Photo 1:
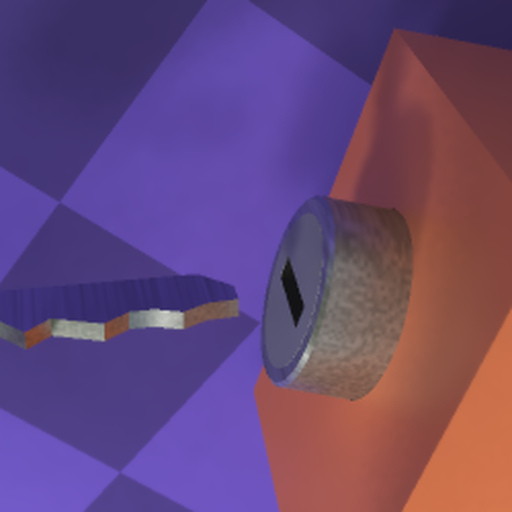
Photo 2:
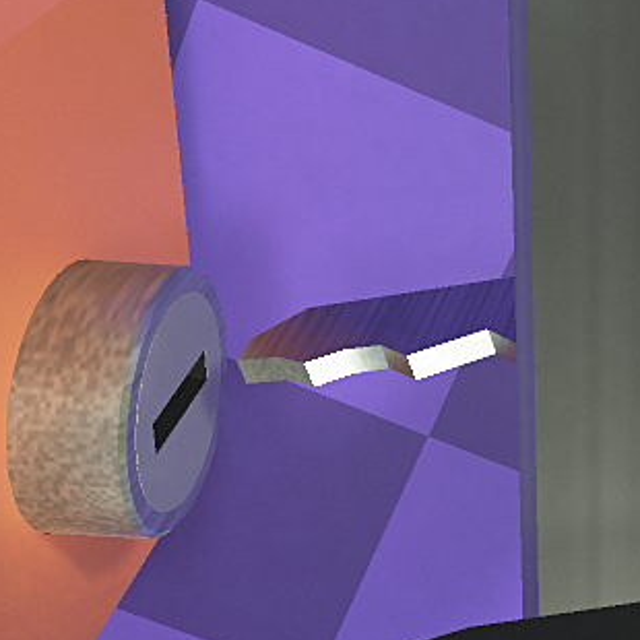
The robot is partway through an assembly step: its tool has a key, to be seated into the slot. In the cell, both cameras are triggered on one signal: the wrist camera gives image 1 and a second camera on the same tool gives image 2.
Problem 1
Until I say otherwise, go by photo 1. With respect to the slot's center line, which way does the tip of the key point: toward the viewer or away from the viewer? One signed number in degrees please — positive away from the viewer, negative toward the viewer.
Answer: -4
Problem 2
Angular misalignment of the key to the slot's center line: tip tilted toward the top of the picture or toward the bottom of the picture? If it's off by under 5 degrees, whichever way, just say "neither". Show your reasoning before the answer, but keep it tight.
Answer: Tip at (236, 300)
20 mm back along its center line: (28, 318)
If it were straight, that would be at (31, 263)
The difference has a component of 55.1 px toward the bottom of the picture
At about 10.45 px/mm, that's 55.1 / 10.45 = 5.3 mm
Its tail end leans asin(5.3 / 20) = 15° that way, so its tip points toward the top of the picture
Final answer: up
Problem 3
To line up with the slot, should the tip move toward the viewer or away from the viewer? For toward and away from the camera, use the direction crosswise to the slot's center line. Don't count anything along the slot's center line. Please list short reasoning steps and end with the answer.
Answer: Photo 1: tip at (236, 300), slot at (292, 291)
Photo 2: tip at (249, 360), slot at (180, 400)
Let g be the gap along the axis, d the offset away from photo 1's camera, and s the offset downward in photo 1
s ≈ 1.9 mm
In photo 1 it looks 4.9 mm out along the axis: 0.96 g + 0.29 d = 4.9
In photo 2 it looks -2.9 mm across the axis (down is positive): -0.9 d - 0.45 s = -2.9
Solving: g = 4.4 mm, d = 2.3 mm
Final answer: toward
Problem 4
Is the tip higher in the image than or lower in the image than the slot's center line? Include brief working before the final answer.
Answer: Tip at (236, 300), slot at (292, 291)
Gap along the axis ≈ 4.4 mm
Pushed straight in, it lands at (281, 309)
Its miss has a component of 19.8 px toward the bottom of the picture
Scale that way ≈ 10.65 px/mm
Offset = 19.8 / 10.65 = 1.9 mm
Final answer: lower
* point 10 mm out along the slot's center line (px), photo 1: (187, 271)
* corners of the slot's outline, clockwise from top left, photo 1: (288, 255), (305, 306), (296, 329), (280, 276)
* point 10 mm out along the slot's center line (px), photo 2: (329, 409)
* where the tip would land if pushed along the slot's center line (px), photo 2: (183, 356)
